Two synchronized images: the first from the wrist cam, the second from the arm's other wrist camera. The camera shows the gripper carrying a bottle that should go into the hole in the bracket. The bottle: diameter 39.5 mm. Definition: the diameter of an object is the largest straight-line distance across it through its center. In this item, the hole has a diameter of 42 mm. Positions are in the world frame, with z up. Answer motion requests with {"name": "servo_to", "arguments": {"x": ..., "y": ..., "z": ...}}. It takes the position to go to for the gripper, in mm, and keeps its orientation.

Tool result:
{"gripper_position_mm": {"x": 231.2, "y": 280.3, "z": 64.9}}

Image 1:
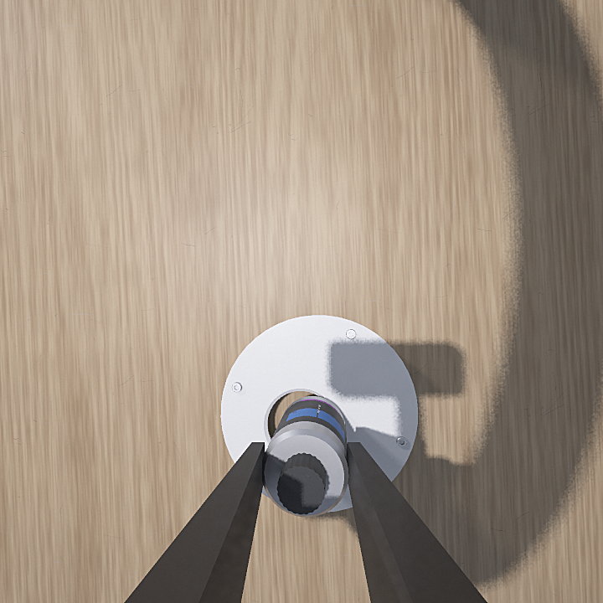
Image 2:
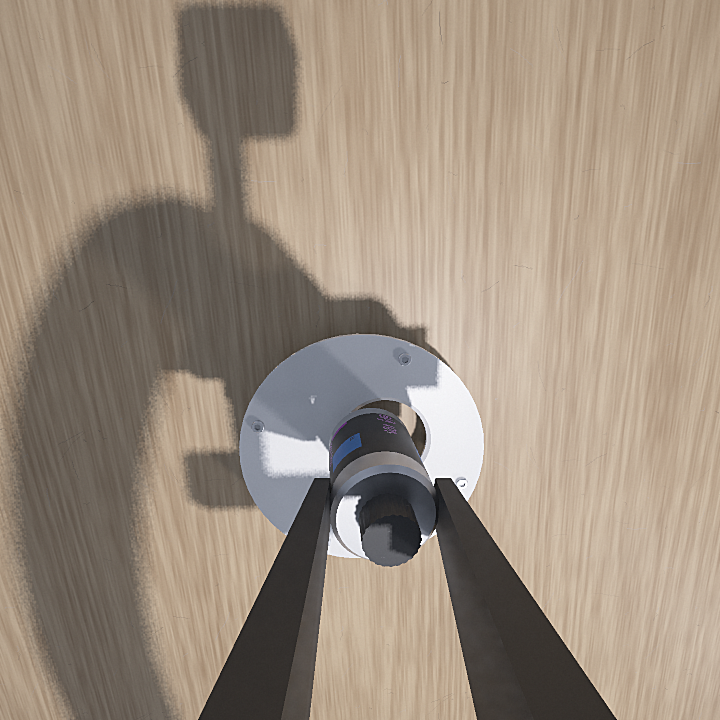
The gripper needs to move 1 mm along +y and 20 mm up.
{"name": "servo_to", "arguments": {"x": 231.2, "y": 281.3, "z": 84.9}}
